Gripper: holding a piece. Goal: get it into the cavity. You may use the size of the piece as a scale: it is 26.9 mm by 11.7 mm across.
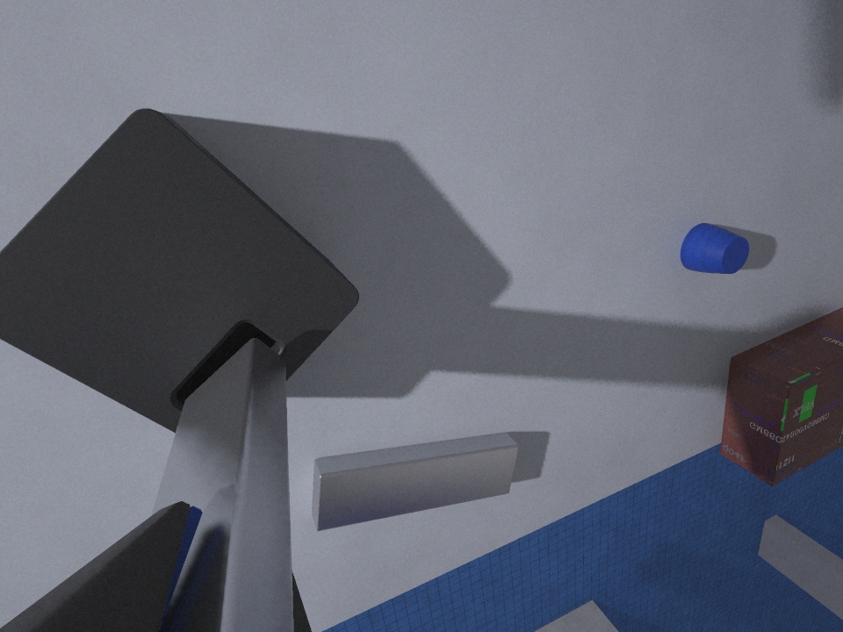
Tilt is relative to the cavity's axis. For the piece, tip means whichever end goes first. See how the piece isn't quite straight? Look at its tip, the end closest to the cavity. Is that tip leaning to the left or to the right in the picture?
Right
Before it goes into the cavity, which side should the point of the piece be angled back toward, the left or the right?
It should be angled back toward the left.
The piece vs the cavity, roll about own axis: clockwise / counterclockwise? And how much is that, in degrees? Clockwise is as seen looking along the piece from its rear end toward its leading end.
2 deg clockwise
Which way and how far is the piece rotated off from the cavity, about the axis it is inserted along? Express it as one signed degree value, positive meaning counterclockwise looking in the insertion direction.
-2°
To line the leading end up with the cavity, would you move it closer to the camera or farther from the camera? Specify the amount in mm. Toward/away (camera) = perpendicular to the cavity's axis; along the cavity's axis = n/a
0.1 mm farther
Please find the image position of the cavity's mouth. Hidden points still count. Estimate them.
(229, 373)
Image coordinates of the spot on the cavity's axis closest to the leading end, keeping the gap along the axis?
(230, 382)
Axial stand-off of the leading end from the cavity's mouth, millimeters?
5.5 mm
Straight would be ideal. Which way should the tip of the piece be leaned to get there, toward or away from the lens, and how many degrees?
Away from the lens, 4°
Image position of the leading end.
(235, 381)
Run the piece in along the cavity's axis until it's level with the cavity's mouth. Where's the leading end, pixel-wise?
(234, 372)
